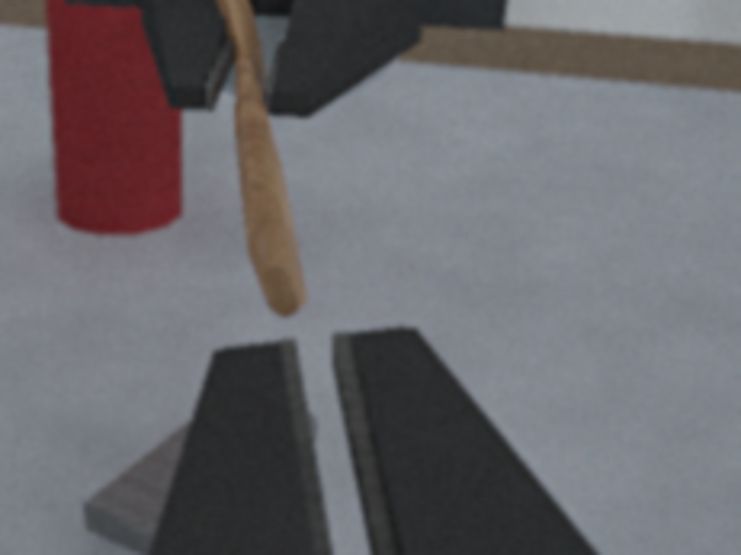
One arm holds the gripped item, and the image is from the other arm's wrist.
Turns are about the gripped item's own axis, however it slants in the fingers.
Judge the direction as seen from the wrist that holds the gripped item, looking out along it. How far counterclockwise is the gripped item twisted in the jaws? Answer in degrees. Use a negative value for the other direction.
-19.8
